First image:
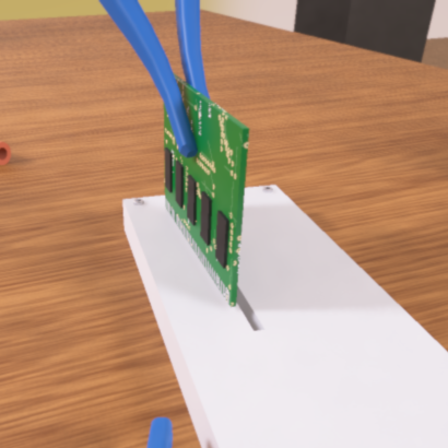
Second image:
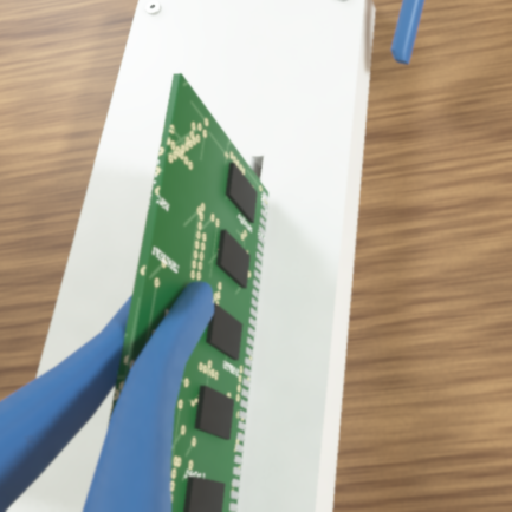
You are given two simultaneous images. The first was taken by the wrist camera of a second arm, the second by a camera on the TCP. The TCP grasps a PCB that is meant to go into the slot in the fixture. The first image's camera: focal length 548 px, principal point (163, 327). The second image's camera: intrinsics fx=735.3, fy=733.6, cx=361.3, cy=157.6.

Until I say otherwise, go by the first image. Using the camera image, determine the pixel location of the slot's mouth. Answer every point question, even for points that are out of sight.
(219, 264)
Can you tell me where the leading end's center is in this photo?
(194, 249)
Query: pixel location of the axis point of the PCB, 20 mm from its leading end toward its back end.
(196, 190)
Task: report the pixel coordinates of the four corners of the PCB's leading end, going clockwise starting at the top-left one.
(165, 208), (169, 207), (234, 304), (228, 305)
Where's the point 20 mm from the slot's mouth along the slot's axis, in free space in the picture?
(222, 204)
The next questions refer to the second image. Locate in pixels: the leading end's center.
(249, 354)
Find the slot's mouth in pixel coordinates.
(233, 309)
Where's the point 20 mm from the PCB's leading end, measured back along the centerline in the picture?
(212, 328)
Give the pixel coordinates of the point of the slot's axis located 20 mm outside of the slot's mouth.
(195, 279)
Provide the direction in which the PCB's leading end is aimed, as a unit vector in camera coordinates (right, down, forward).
[0.20, 0.46, 0.86]
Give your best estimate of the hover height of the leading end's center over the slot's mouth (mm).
1.2 mm
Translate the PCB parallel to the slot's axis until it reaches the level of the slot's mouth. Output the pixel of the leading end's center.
(251, 355)
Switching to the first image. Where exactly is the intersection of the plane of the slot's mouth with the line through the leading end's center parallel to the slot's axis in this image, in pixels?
(194, 252)
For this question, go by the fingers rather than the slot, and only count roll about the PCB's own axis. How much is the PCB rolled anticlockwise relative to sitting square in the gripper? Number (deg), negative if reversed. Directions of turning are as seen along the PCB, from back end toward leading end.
-1.8
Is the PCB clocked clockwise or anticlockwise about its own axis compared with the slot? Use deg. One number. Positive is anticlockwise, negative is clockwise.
2.5
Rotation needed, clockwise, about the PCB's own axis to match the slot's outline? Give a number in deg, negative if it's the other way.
2.5
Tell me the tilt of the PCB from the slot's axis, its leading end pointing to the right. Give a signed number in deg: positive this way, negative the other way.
0.0
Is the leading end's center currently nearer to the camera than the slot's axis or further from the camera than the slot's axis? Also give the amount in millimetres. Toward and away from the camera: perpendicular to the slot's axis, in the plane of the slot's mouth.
Further, 7.5 mm
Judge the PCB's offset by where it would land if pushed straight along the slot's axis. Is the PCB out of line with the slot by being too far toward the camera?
No
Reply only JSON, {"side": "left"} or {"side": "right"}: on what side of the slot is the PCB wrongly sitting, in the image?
{"side": "left"}
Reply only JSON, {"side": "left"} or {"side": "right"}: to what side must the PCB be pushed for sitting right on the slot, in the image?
{"side": "right"}
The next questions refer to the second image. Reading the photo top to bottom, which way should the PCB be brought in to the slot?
Toward the top
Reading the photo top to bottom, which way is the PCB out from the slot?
Toward the bottom
